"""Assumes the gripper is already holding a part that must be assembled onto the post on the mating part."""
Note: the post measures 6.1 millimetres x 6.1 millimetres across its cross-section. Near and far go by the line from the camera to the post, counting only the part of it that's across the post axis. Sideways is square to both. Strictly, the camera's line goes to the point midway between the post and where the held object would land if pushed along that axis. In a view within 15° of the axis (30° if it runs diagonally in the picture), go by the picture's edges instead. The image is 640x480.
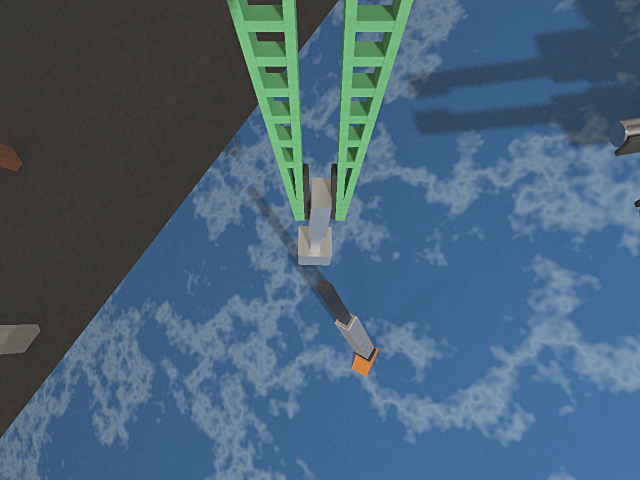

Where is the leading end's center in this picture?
(314, 250)
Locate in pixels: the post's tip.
(323, 285)
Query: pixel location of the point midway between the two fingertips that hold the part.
(319, 213)
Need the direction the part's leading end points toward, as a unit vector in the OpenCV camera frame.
[-0.07, 0.44, 0.90]
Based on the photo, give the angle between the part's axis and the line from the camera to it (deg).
25 deg
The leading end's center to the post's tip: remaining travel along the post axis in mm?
31.1 mm
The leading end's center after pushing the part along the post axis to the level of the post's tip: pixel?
(329, 277)
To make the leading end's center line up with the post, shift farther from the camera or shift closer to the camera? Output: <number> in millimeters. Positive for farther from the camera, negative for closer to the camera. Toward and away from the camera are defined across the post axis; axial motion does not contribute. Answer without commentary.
-2.4
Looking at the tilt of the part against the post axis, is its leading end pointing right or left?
left
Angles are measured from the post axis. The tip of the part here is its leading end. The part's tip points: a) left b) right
a
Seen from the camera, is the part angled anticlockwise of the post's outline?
Yes
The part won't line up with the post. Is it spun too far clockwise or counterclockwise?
It's spun 33° too far counterclockwise.
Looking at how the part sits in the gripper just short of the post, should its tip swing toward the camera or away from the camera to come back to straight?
Its tip should swing 11° toward the camera.
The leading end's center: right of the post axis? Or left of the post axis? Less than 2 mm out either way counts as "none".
right
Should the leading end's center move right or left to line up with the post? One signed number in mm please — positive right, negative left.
-5.1
